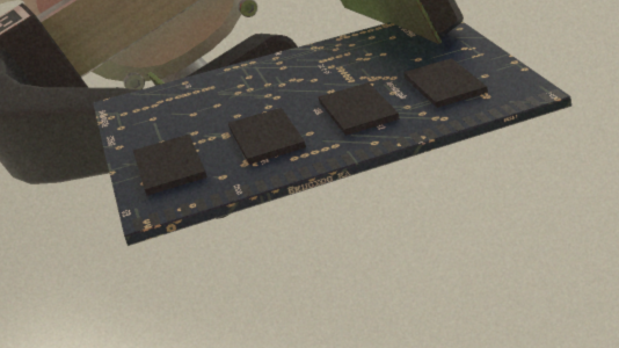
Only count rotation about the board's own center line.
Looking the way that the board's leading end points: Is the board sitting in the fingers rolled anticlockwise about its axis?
Yes
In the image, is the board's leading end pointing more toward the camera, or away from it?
Toward
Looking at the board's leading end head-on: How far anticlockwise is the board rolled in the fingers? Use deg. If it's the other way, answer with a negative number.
-17
